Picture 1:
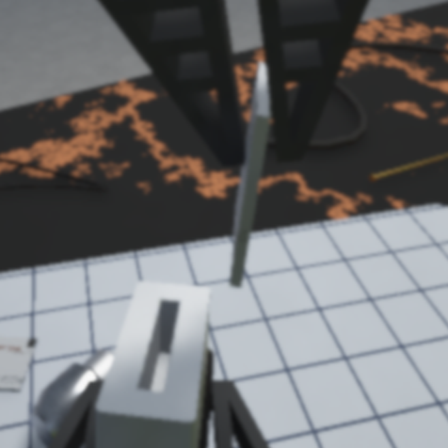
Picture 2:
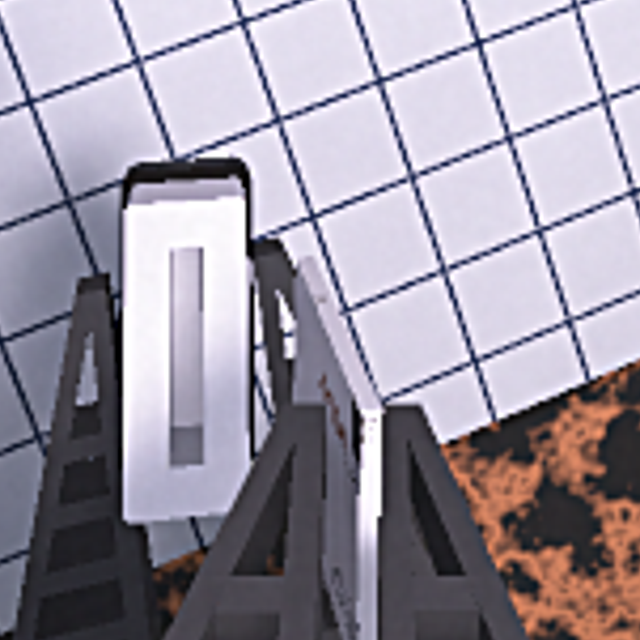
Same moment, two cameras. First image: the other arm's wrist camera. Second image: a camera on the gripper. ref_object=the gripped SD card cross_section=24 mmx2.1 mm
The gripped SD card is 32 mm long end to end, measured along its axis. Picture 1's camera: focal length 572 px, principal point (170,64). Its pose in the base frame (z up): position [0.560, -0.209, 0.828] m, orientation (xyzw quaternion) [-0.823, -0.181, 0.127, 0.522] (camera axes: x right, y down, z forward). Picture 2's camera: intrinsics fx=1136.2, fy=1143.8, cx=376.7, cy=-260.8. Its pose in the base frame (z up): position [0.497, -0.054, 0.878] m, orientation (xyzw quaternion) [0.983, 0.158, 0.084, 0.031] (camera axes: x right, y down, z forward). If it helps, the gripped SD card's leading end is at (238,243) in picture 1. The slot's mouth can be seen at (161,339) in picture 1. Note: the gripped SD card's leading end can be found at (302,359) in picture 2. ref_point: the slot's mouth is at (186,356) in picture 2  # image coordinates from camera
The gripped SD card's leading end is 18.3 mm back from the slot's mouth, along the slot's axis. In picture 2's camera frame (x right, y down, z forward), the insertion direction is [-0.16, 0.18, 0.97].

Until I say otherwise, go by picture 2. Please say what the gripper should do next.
Swing the gripped SD card's back end 4 deg left and 11 deg toward the camera, pivoting on its leading end. Shift the gripped SD card 13.9 mm left and 2.9 mm away from the camera. Then push it straight in.
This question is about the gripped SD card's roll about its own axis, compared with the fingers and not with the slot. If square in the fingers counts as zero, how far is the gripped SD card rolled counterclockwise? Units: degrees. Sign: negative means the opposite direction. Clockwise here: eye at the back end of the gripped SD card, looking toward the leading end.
-1
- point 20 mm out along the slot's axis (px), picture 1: (163,239)
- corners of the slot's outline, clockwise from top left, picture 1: (160,298), (180,300), (163,390), (137,388)
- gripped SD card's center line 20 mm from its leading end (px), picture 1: (253,149)
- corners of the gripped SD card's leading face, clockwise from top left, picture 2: (295,257), (313,255), (309,462), (291,464)
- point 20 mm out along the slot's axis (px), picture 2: (184,417)
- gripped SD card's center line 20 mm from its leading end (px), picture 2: (340,465)
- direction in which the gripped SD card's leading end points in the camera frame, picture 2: [-0.25, 0.00, 0.97]
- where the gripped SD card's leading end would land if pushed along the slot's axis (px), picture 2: (289,311)
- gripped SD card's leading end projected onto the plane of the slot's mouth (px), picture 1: (234,331)
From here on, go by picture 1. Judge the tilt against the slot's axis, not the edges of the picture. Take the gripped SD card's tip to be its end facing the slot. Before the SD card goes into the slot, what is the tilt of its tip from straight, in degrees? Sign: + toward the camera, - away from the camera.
-10°
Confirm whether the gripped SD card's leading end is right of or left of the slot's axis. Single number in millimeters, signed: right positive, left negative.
13.8
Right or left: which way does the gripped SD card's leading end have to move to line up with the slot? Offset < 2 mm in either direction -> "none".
left
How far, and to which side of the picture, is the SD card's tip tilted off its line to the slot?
5° to the left
